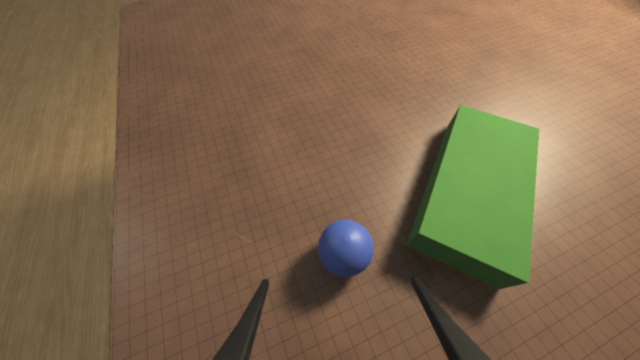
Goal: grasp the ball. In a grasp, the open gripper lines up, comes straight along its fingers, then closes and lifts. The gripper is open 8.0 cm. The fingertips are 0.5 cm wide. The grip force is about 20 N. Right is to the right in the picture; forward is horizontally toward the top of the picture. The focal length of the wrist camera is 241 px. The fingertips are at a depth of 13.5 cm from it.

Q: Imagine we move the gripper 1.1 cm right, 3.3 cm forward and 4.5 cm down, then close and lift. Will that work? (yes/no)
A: yes
